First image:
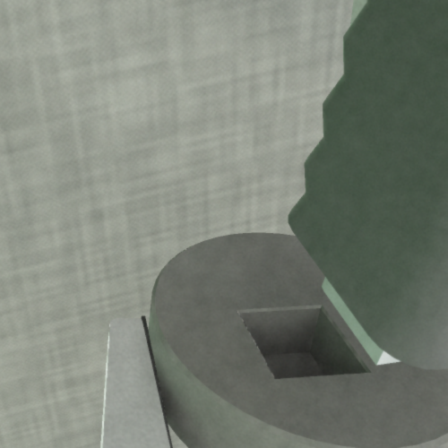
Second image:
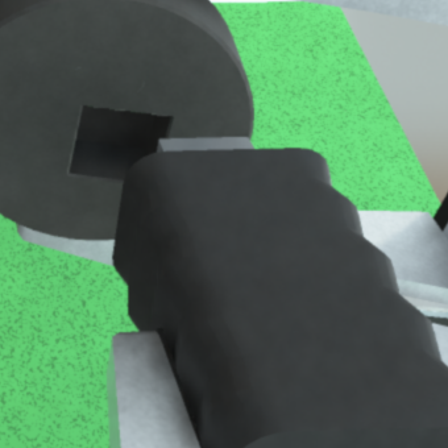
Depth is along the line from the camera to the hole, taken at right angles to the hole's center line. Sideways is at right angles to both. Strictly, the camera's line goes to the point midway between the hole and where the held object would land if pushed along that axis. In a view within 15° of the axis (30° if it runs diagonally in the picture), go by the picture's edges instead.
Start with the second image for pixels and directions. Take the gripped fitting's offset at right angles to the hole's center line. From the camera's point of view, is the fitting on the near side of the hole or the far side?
The near side.
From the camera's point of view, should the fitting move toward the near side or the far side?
Toward the far side.
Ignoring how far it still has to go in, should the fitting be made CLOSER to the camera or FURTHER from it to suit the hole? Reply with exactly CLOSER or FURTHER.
FURTHER
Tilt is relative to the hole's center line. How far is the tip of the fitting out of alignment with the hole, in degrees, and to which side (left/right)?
8 degrees, left
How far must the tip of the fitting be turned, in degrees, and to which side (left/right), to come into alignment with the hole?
8 degrees, right
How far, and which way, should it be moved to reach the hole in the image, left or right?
12.7 mm left
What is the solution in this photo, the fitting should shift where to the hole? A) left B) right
A
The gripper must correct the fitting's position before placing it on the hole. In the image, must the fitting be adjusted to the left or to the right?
To the left
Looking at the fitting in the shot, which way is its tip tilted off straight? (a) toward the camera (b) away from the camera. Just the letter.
a
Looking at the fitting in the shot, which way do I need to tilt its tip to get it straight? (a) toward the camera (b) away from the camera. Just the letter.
b
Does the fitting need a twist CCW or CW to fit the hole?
It needs a 5° twist CW.
